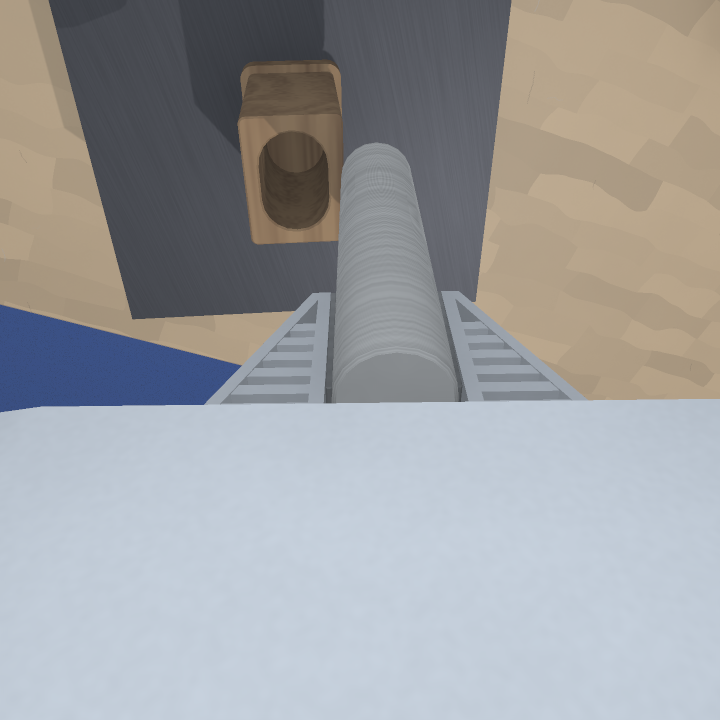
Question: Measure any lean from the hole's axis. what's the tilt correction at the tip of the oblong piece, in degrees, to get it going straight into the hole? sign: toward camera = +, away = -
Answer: +2°

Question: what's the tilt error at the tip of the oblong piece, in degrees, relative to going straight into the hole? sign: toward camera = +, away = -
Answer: -2°

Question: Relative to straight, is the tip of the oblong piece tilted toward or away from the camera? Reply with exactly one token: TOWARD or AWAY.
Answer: AWAY

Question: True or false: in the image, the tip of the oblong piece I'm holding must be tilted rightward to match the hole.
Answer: False

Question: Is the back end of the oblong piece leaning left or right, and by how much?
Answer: Left, 4°

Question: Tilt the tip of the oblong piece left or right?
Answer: Left

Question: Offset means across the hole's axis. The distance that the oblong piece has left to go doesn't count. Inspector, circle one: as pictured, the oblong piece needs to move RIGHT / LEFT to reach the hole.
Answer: Left

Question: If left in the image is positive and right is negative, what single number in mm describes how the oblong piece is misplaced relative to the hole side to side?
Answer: -19 mm
